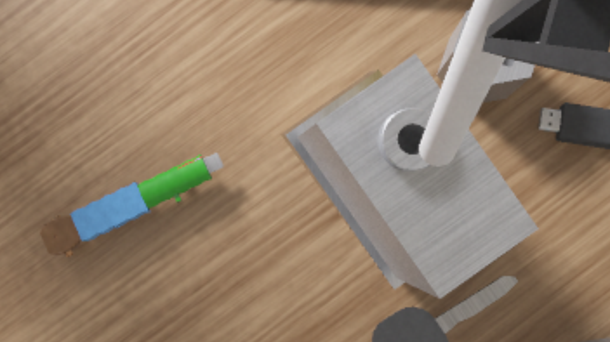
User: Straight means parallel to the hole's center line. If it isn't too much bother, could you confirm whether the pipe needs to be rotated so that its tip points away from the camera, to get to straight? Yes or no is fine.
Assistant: No
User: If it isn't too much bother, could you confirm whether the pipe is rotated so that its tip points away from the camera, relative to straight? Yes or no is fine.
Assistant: Yes
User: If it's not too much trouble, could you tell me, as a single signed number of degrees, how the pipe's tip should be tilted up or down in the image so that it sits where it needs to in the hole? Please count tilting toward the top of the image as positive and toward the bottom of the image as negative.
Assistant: +19.5°
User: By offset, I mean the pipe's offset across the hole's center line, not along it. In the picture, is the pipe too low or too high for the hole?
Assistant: It's too low in the picture.
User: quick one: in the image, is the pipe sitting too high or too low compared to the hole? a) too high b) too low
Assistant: b
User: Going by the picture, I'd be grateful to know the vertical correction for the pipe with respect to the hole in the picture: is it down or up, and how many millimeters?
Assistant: Up, 4 mm
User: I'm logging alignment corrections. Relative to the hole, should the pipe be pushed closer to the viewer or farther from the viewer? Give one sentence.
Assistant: It should be pushed farther from the viewer.
